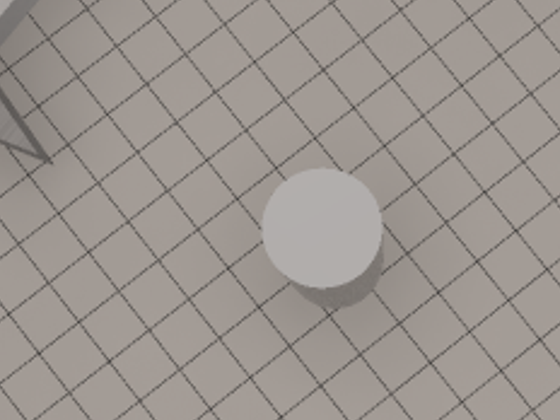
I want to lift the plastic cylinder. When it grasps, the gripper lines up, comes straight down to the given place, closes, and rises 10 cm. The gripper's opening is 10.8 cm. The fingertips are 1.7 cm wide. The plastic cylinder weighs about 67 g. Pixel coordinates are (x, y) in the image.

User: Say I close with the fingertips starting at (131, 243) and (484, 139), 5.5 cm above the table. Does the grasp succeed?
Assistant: Yes
